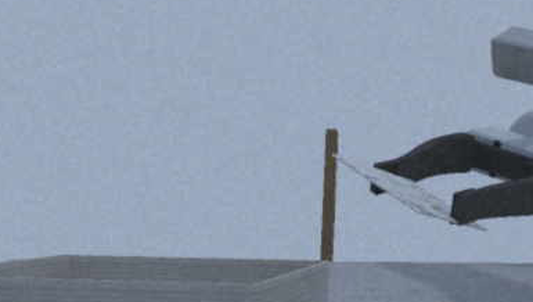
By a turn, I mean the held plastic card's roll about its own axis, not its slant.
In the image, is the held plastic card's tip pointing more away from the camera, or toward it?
Toward

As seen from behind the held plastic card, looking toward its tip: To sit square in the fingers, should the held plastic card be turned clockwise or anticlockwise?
Clockwise

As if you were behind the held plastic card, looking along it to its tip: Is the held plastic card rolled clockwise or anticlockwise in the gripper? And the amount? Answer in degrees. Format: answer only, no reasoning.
Anticlockwise, 11.9 degrees
